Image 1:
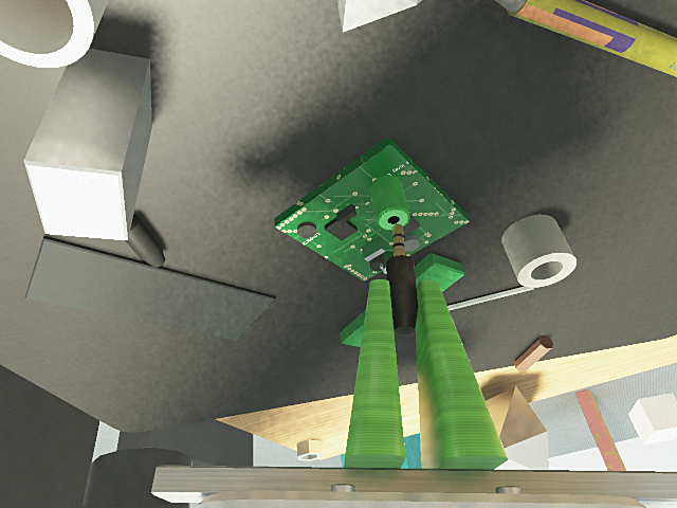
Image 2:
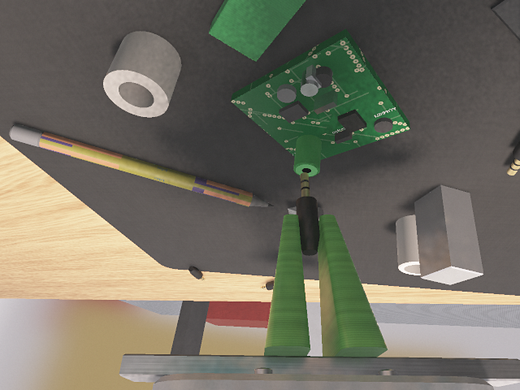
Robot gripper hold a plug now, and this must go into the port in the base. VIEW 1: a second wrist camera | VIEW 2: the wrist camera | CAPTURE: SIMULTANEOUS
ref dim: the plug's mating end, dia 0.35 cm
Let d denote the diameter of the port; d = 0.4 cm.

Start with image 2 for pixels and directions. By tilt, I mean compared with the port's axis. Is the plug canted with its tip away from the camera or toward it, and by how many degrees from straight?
Tip away from the camera, 4°
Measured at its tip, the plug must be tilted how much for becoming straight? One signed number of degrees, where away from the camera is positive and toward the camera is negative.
-4°
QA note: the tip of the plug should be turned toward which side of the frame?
Right
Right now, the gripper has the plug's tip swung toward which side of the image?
Left
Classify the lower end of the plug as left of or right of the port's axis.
left
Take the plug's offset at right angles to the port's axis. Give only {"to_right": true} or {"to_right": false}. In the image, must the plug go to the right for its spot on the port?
{"to_right": true}
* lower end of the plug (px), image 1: (397, 226)
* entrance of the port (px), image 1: (393, 220)
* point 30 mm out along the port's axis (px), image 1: (412, 298)
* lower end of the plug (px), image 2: (304, 174)
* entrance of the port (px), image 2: (306, 170)
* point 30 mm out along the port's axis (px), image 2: (301, 235)
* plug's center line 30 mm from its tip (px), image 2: (308, 237)
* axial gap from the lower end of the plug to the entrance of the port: 2.2 mm
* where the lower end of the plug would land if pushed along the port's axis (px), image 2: (304, 169)
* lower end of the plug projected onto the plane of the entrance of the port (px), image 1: (396, 220)
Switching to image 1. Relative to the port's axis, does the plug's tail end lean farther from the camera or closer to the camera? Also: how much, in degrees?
farther, 3°
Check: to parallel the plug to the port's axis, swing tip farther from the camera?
yes
